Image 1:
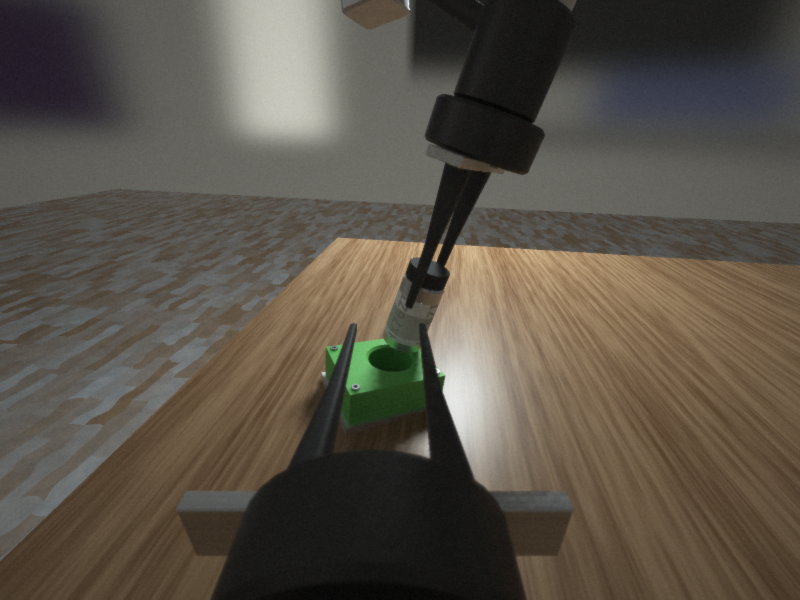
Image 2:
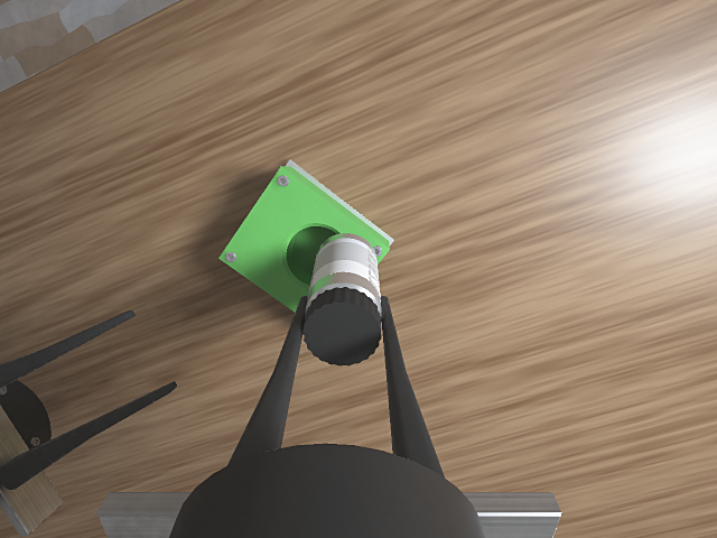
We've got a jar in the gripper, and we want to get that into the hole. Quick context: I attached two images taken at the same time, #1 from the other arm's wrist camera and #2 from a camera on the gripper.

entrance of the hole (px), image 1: (390, 357)
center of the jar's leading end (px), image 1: (401, 341)
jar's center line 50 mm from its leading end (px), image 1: (420, 291)
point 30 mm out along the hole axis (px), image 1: (393, 324)
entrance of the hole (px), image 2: (316, 257)
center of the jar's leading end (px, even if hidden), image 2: (346, 259)
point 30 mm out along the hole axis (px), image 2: (308, 270)
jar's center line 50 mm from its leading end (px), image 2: (343, 306)
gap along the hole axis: 6.0 mm
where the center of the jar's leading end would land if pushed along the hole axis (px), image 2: (347, 257)
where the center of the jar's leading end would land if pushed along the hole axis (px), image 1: (400, 348)
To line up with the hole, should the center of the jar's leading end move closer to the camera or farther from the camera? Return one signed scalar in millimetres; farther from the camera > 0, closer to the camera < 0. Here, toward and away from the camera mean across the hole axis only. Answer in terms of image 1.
-16.3
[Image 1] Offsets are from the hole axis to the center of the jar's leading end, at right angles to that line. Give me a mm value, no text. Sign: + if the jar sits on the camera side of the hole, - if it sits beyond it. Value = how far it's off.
-16.3
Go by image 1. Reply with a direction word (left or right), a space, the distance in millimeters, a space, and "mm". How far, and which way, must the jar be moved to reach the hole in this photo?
left 7.5 mm
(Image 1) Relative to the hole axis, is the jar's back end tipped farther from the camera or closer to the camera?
closer
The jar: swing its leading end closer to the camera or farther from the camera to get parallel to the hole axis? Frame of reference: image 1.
closer
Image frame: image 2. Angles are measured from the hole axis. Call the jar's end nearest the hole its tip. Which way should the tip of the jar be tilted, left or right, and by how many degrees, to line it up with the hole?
Right, 2 degrees
